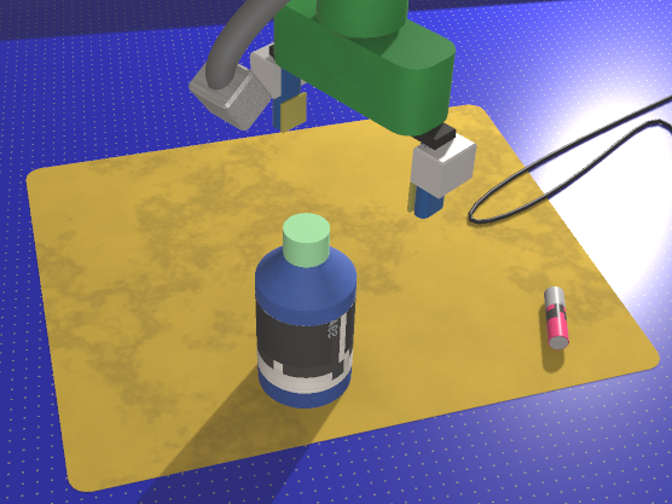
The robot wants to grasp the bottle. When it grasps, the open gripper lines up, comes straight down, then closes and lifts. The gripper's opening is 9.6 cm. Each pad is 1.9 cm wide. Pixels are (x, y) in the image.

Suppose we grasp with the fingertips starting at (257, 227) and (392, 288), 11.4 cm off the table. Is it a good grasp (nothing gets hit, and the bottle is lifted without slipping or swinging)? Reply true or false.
true
